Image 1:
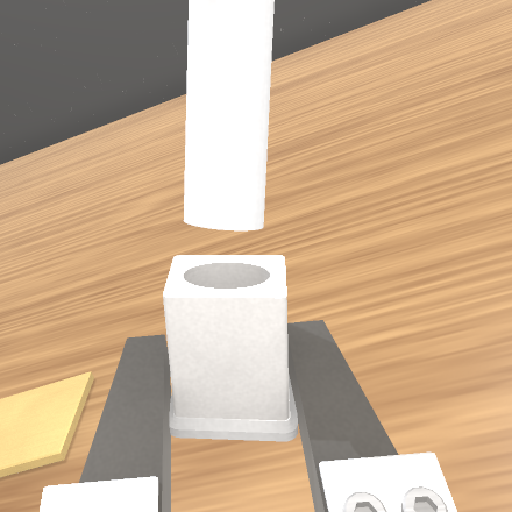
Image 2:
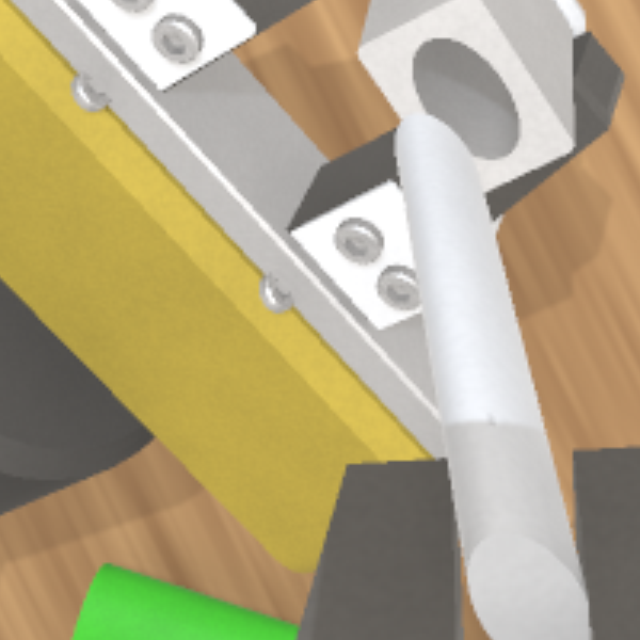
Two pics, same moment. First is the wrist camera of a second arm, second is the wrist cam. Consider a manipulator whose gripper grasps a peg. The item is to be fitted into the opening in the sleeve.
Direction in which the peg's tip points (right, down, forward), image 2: [-0.10, -0.37, 0.92]
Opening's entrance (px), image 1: (226,275)
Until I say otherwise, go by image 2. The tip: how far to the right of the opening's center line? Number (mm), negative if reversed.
-1.8
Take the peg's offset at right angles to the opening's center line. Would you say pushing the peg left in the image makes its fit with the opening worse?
Yes
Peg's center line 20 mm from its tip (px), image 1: (227,100)
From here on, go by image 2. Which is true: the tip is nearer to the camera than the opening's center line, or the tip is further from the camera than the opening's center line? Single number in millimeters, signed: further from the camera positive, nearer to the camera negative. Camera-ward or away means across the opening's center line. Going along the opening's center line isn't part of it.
1.5
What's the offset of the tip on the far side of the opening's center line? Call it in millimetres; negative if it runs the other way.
1.5
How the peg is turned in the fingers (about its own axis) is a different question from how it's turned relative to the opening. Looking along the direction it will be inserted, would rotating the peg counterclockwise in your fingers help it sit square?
No
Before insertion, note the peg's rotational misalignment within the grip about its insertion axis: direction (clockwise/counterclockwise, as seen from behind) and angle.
Counterclockwise, 21°
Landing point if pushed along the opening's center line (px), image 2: (447,110)
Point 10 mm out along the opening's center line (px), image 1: (223,222)
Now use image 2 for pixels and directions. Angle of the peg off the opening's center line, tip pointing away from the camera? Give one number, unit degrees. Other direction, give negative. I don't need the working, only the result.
3
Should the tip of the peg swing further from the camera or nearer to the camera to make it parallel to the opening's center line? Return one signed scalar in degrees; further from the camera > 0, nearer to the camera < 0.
-3
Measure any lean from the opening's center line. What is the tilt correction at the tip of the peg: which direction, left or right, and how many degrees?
Right, 10°
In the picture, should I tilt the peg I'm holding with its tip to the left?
No
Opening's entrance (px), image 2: (466,99)
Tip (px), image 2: (439,170)
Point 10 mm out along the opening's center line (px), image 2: (460,153)
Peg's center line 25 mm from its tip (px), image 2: (473,333)
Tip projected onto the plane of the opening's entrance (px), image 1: (226,282)
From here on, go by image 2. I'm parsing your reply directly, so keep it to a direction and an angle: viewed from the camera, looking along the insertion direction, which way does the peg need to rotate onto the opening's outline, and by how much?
counterclockwise 6°
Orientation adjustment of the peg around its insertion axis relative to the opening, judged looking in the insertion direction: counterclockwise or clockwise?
counterclockwise
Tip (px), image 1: (223,223)
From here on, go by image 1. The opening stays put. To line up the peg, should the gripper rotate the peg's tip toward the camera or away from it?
Rotate the tip 9° away from the camera.
